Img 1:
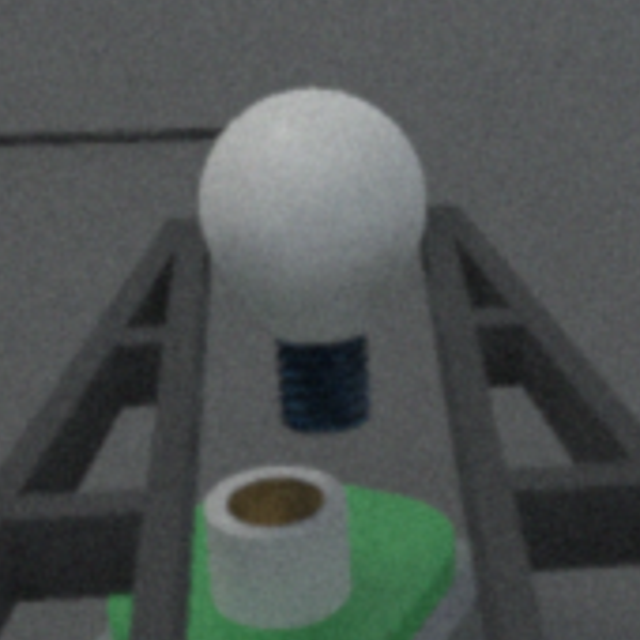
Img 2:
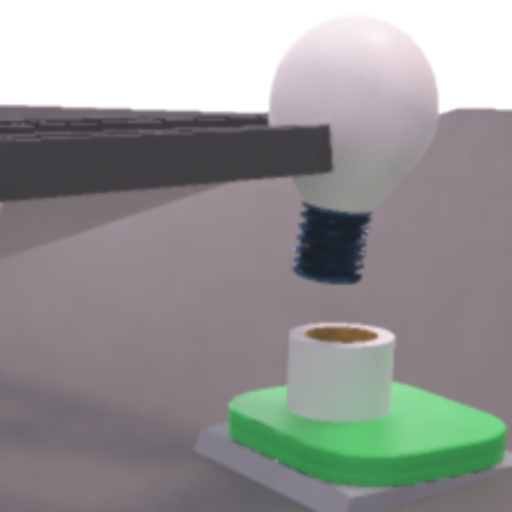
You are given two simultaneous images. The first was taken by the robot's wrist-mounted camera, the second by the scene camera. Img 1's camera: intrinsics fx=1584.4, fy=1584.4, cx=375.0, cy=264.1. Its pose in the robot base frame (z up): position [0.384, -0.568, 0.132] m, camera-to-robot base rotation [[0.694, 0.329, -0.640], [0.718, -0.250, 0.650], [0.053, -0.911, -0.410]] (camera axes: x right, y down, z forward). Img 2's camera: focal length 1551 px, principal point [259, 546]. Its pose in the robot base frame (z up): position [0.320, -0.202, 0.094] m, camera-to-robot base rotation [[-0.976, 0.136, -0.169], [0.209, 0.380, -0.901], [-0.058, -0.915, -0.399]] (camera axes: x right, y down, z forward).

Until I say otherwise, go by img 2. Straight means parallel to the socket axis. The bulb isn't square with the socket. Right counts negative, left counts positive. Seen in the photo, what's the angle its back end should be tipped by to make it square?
7°

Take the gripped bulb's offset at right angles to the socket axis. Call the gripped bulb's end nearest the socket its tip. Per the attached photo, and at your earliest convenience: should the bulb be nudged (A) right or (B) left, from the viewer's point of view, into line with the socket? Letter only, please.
A

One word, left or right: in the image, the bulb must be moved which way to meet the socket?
right

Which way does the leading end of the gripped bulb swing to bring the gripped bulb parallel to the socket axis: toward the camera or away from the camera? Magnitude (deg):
3° toward

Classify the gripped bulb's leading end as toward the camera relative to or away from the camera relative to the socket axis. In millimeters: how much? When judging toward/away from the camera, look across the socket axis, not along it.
6.3 mm toward
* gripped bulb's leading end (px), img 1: [325, 419]
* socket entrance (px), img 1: [275, 501]
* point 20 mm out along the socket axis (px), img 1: [265, 359]
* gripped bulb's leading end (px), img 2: [326, 275]
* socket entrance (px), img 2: [341, 334]
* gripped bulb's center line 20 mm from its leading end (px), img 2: [345, 154]
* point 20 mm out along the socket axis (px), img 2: [347, 217]
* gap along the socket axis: 11.2 mm
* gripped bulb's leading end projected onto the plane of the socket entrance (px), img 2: [323, 342]
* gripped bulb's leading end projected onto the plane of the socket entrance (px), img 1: [330, 497]

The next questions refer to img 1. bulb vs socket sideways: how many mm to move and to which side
7.0 mm, left

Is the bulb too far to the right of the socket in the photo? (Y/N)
Y
